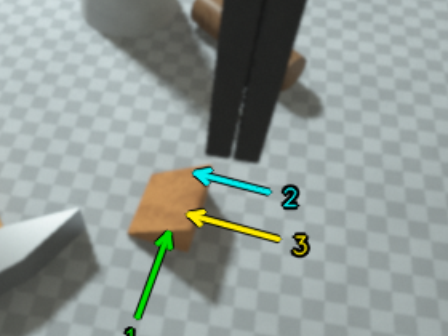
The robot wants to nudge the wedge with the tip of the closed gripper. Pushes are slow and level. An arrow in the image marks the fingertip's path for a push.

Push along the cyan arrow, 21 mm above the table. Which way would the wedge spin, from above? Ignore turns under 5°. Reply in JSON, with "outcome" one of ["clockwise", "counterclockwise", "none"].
{"outcome": "counterclockwise"}
